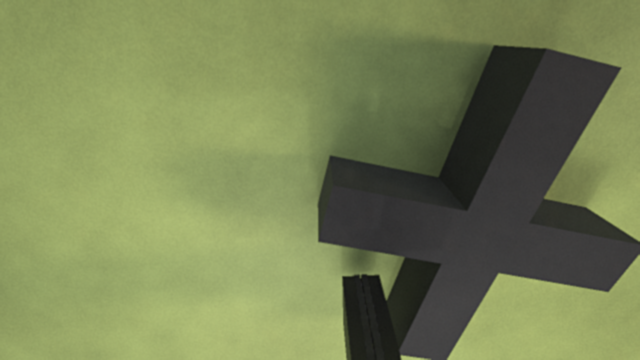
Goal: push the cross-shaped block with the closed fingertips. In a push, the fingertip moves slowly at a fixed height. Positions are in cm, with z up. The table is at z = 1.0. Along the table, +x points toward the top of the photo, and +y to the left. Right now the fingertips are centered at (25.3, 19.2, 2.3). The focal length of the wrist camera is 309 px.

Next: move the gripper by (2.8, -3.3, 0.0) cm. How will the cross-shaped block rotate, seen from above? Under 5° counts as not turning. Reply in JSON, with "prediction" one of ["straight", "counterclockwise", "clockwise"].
{"prediction": "straight"}

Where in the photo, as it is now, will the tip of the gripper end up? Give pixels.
(480, 224)

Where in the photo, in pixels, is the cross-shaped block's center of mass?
(466, 222)

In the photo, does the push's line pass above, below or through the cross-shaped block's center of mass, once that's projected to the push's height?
Through it

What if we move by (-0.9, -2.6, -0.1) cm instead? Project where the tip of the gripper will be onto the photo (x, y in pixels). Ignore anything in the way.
(435, 316)
